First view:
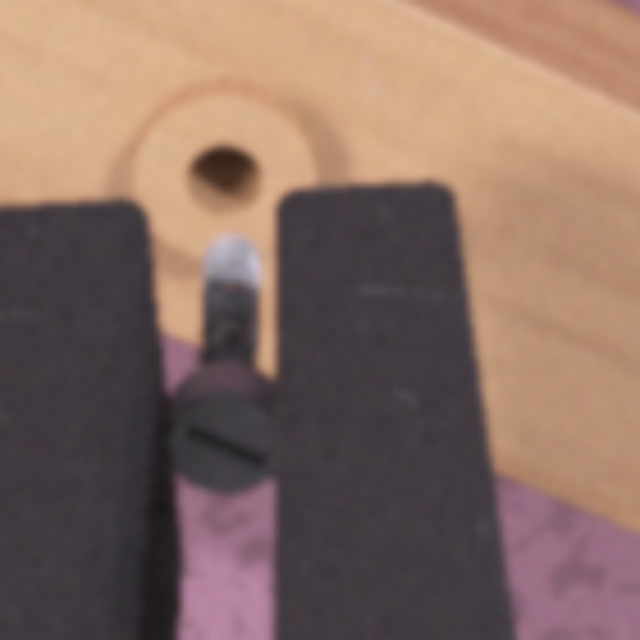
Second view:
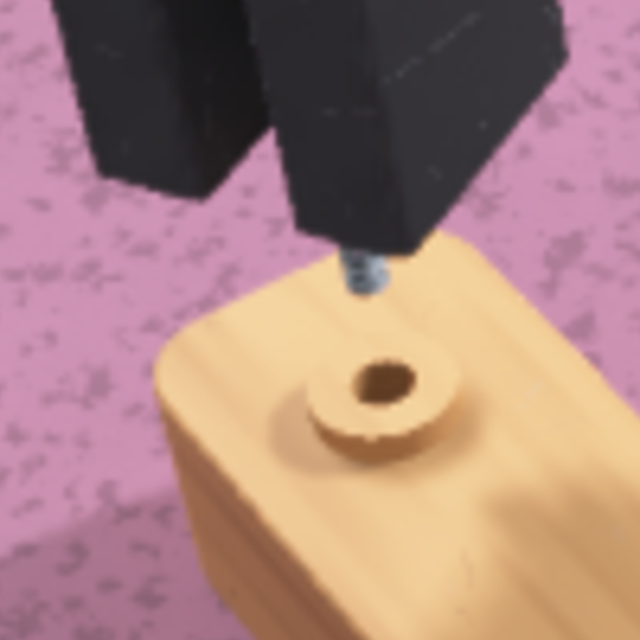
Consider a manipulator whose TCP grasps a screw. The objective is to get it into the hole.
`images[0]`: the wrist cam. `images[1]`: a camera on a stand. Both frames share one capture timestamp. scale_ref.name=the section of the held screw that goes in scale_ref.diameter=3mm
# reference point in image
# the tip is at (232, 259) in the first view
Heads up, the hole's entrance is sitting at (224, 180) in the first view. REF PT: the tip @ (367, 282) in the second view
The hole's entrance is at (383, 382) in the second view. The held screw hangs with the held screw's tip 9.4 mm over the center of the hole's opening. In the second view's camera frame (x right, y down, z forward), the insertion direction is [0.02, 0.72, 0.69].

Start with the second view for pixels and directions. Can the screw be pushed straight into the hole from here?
Yes. It's lined up and straight, so guide it straight in.
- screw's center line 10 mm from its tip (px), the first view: (229, 351)
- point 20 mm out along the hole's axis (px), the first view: (217, 354)
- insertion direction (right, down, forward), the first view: [-0.04, -0.48, 0.88]
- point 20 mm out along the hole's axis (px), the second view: (336, 154)
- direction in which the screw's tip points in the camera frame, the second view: [0.02, 0.72, 0.69]
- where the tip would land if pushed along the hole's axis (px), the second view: (388, 386)
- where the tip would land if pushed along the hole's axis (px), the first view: (234, 182)
